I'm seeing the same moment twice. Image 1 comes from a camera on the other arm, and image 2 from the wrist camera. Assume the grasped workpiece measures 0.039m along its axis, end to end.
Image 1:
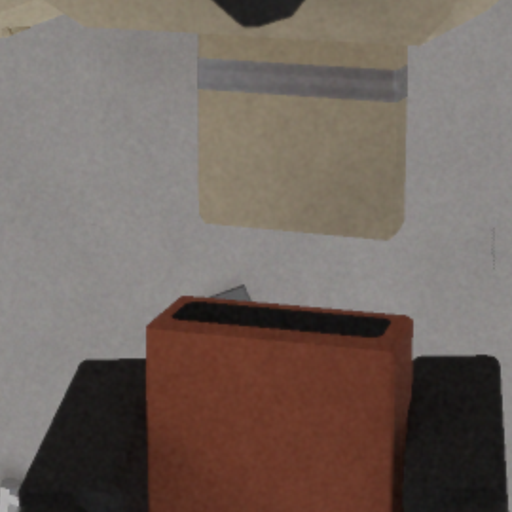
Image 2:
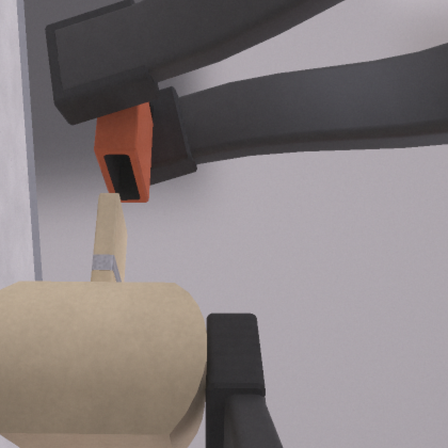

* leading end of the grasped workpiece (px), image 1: (301,226)
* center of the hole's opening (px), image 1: (281,318)
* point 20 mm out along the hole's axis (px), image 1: (282,84)
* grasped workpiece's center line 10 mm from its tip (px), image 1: (301,109)
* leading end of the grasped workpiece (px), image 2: (114,213)
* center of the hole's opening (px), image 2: (122,178)
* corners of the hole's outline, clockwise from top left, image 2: (102,154), (128,154), (140,200), (117,200)
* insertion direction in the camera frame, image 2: [0.01, -0.85, 0.52]
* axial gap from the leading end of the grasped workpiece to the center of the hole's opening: 8 mm
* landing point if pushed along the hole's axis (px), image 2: (117,175)
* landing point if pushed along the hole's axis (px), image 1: (300,316)
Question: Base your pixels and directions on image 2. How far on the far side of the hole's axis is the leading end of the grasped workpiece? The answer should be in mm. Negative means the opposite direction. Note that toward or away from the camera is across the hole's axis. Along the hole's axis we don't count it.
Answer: -1
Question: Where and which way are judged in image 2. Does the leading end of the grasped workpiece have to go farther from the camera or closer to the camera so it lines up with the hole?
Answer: farther
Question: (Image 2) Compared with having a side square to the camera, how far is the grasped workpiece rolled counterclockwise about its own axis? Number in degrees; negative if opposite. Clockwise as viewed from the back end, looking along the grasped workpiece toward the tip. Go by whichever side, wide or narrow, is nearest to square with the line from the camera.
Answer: 7.8
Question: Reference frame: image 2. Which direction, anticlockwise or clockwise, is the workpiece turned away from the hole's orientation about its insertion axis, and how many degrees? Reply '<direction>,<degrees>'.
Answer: clockwise,2.7
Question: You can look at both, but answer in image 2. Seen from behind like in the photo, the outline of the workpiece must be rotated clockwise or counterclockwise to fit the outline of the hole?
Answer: counterclockwise
